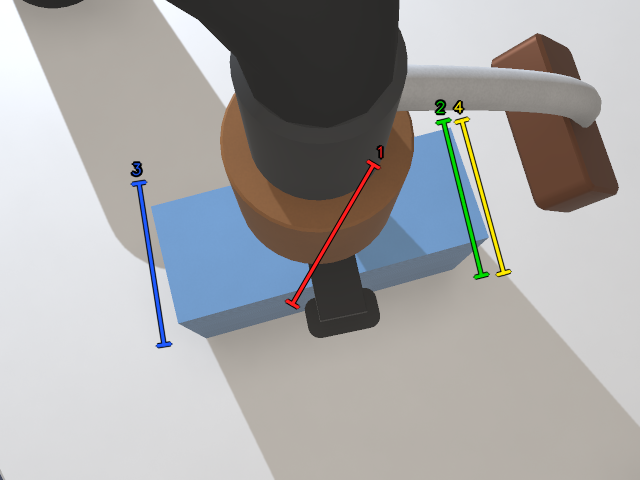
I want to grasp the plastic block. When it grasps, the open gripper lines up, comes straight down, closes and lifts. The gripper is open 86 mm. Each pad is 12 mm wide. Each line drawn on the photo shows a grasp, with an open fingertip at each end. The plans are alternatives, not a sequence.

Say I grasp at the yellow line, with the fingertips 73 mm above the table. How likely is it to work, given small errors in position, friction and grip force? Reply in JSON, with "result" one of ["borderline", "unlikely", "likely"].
{"result": "unlikely"}

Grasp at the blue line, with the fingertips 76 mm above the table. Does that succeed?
No.
